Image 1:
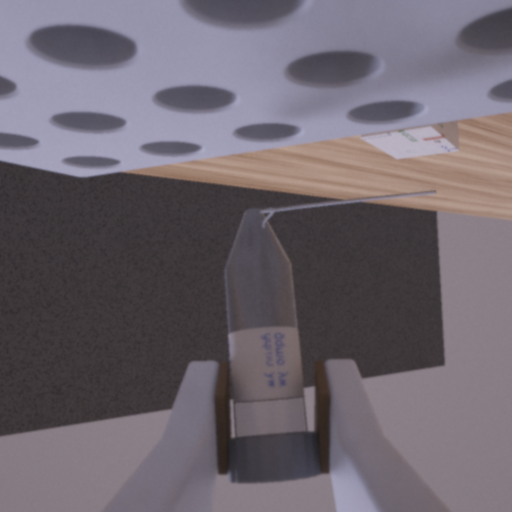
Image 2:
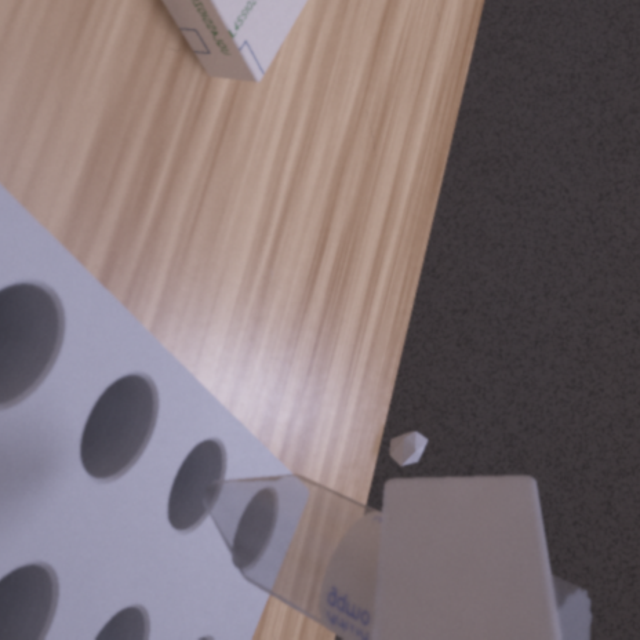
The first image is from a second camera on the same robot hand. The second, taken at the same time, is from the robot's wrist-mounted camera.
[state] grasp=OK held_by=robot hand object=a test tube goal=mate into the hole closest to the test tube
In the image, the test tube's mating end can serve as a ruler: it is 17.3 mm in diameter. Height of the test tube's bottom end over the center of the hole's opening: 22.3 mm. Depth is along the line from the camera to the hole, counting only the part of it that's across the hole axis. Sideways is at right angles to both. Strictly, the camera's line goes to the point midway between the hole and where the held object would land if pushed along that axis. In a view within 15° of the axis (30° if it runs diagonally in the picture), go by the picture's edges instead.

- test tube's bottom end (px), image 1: [253, 211]
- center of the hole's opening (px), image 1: [268, 133]
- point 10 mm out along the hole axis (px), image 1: [268, 168]
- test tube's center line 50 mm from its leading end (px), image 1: [269, 406]
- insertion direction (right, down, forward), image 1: [-0.01, -0.99, 0.12]
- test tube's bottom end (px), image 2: [212, 493]
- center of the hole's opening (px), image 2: [121, 426]
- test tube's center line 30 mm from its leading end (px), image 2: [346, 564]
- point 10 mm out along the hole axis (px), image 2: [165, 440]
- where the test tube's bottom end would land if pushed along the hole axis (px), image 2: [110, 459]
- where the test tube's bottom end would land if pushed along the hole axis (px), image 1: [252, 129]
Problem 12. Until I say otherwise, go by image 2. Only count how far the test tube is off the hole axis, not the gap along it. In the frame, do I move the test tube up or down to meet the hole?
up
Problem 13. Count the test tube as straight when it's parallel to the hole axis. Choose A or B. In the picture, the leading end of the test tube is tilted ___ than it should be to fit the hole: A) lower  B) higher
B
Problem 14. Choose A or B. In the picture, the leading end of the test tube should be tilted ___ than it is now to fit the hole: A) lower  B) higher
A
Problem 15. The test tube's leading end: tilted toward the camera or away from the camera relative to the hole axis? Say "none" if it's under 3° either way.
away
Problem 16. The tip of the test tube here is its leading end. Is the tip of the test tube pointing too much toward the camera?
No
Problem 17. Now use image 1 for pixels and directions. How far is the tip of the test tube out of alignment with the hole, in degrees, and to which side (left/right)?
4 degrees, left
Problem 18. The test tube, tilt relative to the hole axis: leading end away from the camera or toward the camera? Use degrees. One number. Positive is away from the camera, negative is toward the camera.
12
